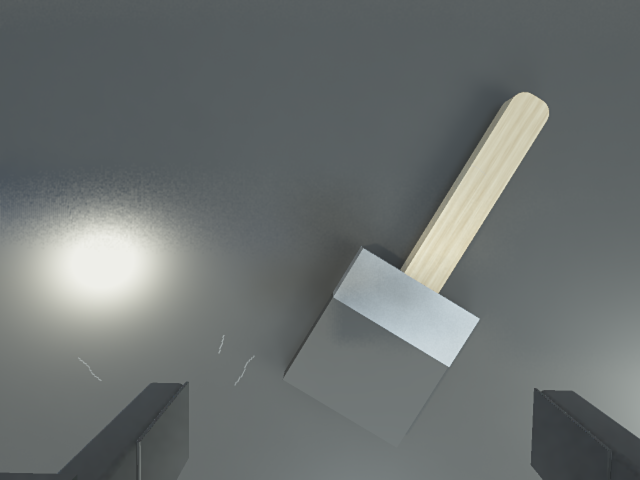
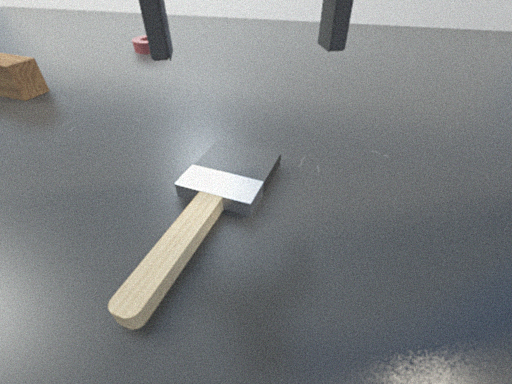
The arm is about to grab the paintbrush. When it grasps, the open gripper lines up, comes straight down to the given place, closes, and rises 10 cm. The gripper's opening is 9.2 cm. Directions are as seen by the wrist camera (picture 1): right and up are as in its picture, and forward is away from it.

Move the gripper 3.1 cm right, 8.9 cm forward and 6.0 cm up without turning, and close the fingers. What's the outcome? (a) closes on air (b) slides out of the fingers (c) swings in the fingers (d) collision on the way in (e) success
e

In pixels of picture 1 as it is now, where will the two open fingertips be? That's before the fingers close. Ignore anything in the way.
[310, 214] and [510, 217]
